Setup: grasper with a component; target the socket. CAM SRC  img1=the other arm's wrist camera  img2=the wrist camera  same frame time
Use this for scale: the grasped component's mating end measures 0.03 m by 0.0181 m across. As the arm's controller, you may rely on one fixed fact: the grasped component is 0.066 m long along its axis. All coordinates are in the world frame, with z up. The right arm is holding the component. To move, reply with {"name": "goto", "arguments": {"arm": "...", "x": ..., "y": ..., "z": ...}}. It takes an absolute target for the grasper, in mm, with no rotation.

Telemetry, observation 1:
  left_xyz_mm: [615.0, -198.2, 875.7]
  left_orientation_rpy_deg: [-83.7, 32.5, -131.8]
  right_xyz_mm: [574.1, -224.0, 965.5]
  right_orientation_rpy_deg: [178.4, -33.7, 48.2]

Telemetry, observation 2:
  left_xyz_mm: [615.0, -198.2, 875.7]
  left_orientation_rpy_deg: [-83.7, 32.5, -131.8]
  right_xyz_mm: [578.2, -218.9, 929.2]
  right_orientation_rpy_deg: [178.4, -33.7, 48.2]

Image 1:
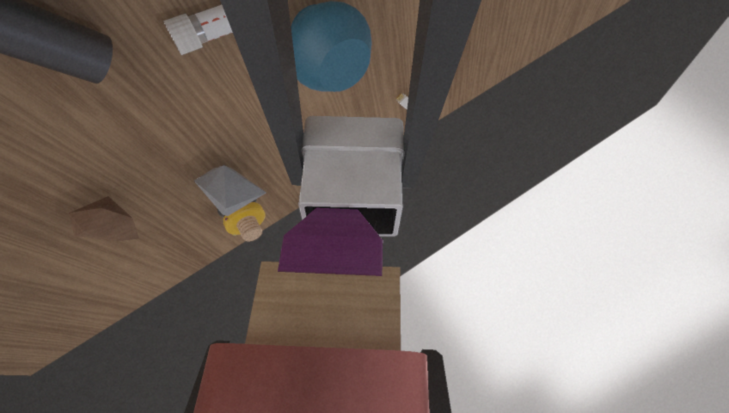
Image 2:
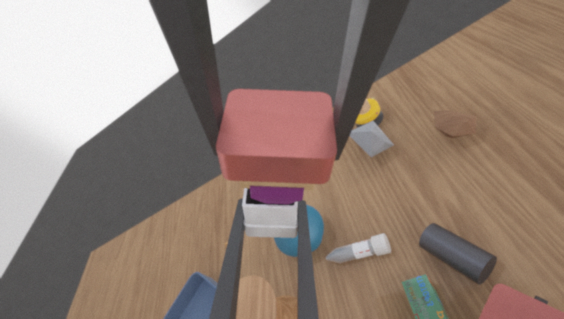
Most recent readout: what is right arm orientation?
[178.4, -33.7, 48.2]
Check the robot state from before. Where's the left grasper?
[615.0, -198.2, 875.7]
